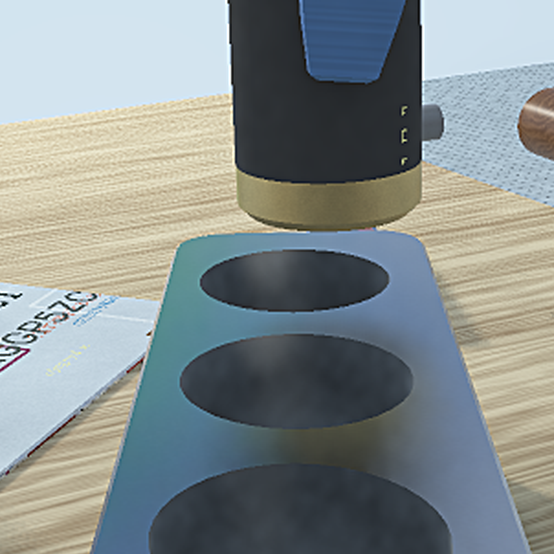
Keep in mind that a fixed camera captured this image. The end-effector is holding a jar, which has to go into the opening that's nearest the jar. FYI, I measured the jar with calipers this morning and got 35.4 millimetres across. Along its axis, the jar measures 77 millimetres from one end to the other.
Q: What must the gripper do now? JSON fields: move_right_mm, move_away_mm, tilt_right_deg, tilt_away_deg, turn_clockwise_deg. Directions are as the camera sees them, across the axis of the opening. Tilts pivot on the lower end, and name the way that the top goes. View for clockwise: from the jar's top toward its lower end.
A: {"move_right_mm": -7.2, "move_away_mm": 3.4, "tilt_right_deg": 0, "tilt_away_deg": 0, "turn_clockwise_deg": 0}
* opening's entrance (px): (293, 278)
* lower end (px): (328, 207)
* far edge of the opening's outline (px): (293, 249)
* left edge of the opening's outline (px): (199, 280)
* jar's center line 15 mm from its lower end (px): (326, 133)
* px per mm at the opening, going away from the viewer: 1.6
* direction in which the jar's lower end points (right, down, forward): [0.07, 0.96, 0.27]
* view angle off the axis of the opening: 71 degrees
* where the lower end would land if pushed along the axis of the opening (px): (330, 283)
